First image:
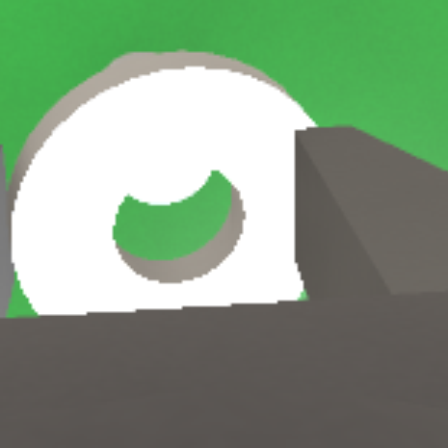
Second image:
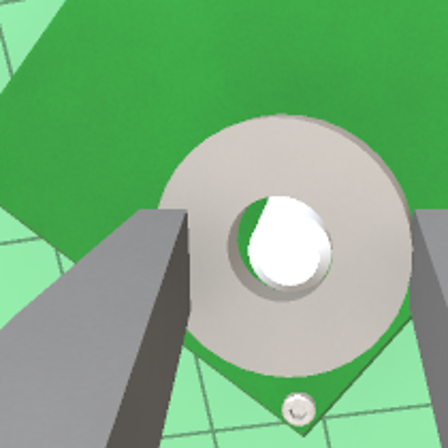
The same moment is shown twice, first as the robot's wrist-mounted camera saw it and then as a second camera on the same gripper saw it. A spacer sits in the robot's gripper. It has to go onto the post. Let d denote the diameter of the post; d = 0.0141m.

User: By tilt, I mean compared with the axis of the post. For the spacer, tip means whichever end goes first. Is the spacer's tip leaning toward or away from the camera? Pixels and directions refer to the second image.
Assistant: It's leaning away from the camera.
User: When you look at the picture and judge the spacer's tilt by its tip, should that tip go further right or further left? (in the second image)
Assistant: The tip should go further left.
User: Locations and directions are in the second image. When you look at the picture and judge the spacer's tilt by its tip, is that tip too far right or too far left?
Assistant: The tip is too far right.
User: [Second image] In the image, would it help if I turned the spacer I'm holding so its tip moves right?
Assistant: No
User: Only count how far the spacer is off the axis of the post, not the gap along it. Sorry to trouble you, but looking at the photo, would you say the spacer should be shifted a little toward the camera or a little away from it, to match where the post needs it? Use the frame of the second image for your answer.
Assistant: away
